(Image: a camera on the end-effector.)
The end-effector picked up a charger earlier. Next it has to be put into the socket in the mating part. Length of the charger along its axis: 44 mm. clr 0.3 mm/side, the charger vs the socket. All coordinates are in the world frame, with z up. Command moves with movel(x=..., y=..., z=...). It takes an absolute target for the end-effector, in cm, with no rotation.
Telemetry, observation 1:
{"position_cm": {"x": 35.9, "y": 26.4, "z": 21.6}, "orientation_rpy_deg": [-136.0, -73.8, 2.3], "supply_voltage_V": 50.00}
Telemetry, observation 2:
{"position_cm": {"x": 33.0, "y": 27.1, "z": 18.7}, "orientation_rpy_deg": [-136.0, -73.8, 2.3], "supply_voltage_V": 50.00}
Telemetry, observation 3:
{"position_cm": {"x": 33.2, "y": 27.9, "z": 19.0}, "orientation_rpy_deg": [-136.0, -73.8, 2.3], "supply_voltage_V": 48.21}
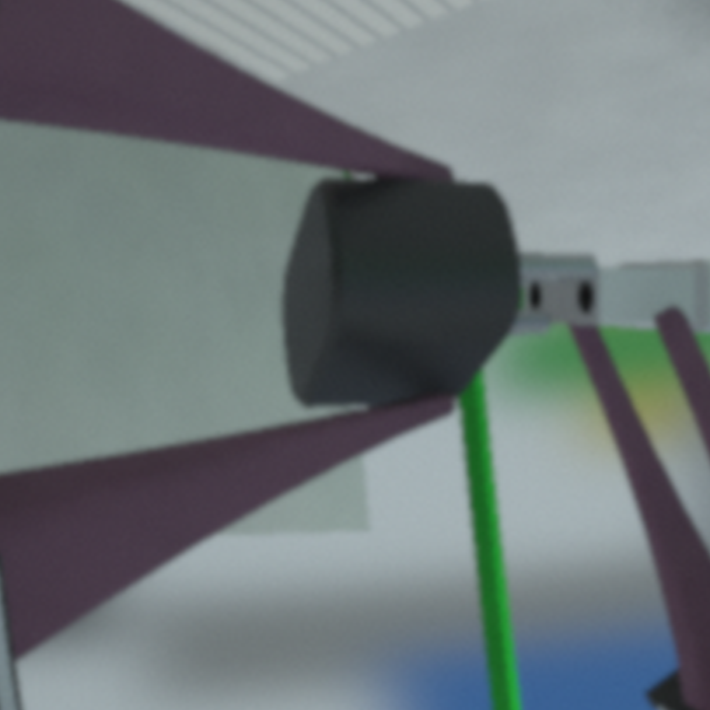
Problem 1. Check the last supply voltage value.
48.21 V
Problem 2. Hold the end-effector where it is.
movel(x=33.2, y=27.9, z=19.0)
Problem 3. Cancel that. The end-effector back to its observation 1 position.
movel(x=35.9, y=26.4, z=21.6)
